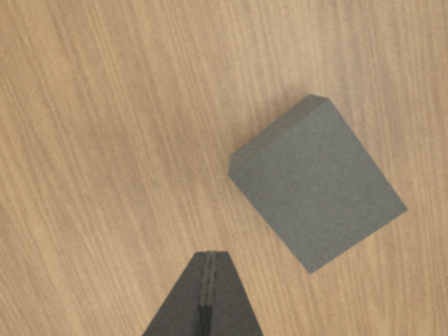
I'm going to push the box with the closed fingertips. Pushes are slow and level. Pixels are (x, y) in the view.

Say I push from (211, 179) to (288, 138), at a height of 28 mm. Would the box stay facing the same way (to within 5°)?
No
